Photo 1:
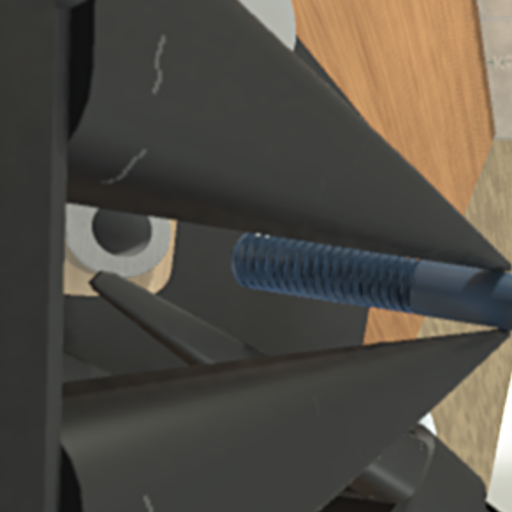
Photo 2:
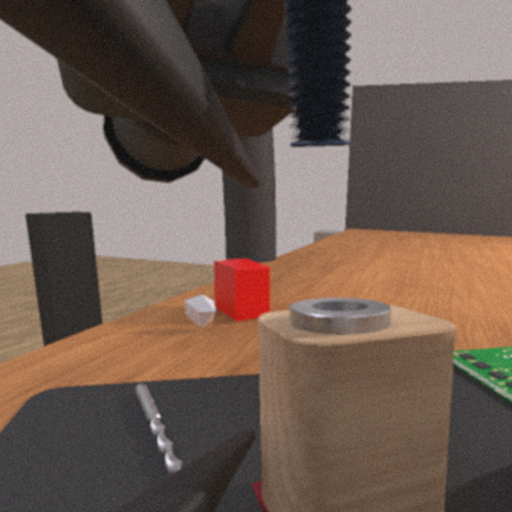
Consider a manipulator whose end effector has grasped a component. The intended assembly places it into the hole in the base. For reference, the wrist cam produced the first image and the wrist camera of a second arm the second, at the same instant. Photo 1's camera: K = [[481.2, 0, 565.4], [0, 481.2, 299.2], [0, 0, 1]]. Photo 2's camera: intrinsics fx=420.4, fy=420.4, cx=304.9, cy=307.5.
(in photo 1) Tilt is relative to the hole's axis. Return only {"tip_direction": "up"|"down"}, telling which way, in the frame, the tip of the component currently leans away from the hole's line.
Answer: {"tip_direction": "up"}
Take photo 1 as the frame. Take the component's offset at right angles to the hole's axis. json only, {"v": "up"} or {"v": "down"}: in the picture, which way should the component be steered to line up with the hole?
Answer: {"v": "up"}
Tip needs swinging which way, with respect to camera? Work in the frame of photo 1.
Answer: Away from the camera.
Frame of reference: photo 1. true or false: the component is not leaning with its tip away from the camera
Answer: true
